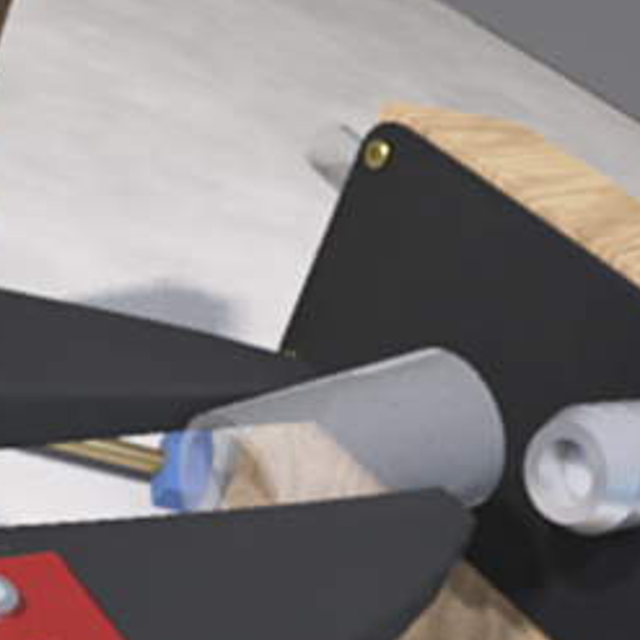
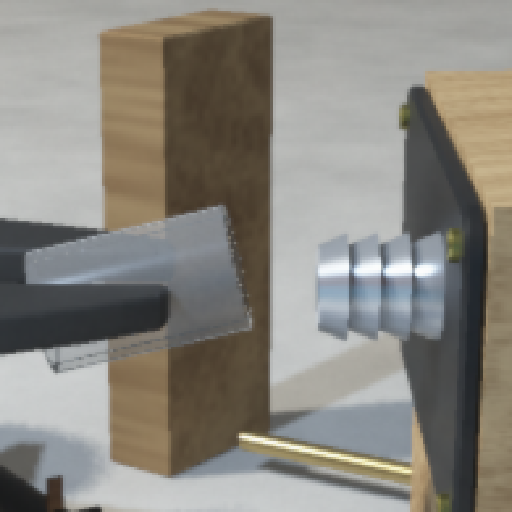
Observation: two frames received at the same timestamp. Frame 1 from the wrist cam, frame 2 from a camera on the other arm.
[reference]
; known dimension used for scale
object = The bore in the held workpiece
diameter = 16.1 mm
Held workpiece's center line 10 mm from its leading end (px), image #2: [173, 282]

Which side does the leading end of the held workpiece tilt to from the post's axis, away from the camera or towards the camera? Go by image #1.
Towards

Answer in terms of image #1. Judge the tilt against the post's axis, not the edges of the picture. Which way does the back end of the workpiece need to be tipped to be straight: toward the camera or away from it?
The back end needs to be tipped toward the camera.
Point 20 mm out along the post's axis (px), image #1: [452, 487]
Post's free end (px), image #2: [317, 287]
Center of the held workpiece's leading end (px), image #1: [447, 428]
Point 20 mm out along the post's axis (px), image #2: [178, 288]
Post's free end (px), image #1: [565, 472]
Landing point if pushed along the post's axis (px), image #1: [510, 422]
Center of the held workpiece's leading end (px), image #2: [238, 267]

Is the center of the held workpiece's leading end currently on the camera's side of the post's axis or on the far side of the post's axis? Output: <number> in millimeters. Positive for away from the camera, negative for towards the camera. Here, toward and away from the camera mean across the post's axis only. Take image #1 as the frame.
+7.4
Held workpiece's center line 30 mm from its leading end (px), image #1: [232, 501]
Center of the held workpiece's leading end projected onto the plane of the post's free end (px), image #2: [315, 266]
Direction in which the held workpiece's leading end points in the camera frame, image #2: [0.97, -0.22, -0.12]
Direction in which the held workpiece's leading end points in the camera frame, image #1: [0.72, -0.23, 0.66]

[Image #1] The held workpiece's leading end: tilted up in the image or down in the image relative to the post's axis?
Up

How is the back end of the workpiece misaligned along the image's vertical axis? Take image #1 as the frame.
Tilted down

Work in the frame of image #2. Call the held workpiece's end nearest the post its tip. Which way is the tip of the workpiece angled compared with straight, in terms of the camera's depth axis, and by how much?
Toward the camera, 3°

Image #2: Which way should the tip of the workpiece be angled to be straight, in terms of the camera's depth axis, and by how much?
Away from the camera, 3°
